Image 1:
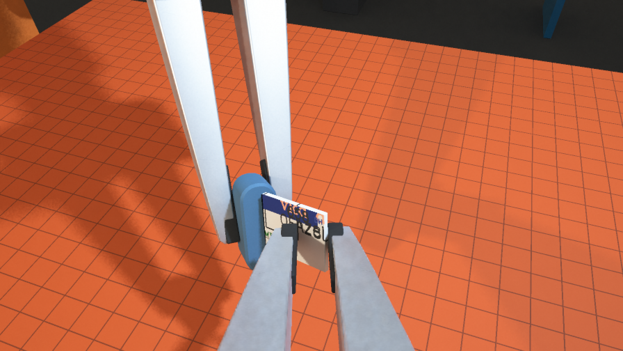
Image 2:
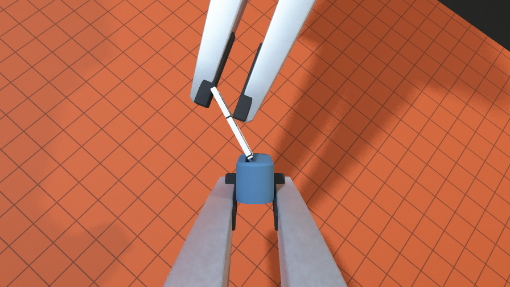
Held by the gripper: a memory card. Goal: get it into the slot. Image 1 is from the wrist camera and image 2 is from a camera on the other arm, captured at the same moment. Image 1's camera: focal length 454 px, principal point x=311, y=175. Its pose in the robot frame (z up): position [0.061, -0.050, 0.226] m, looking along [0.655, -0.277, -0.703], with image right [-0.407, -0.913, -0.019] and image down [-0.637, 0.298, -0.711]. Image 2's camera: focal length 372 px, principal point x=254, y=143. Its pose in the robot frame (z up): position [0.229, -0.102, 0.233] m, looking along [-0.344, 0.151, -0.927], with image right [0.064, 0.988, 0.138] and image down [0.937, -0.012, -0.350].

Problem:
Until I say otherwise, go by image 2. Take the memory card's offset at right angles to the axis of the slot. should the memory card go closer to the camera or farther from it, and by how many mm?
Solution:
farther from the camera, 1.7 mm
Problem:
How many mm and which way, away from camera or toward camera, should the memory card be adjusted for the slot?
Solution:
1.7 mm away from the camera.
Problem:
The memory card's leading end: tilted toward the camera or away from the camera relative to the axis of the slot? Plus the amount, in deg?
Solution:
toward, 3 degrees
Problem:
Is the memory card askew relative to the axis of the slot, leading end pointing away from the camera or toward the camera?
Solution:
toward
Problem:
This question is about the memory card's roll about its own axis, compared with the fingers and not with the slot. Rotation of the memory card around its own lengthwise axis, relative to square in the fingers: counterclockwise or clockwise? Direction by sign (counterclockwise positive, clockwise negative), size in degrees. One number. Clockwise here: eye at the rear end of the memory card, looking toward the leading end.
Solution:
+1
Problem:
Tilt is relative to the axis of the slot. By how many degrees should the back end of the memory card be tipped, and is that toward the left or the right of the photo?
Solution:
28°, toward the right.
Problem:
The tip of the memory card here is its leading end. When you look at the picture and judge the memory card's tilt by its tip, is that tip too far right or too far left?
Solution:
The tip is too far right.
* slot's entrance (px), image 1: x=267, y=222
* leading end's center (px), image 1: x=265, y=219
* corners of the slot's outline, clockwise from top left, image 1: x=260, y=194, x=268, y=193, x=273, y=248, x=265, y=250
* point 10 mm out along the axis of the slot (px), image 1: x=274, y=231
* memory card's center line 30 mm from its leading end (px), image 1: x=322, y=241
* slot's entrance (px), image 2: x=249, y=158
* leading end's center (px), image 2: x=250, y=156
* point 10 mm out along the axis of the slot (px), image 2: x=249, y=135
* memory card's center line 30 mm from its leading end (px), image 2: x=217, y=95
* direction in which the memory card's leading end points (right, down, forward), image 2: [0.47, 0.88, 0.03]
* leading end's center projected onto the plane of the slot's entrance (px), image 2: x=250, y=159
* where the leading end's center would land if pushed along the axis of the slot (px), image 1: x=265, y=218
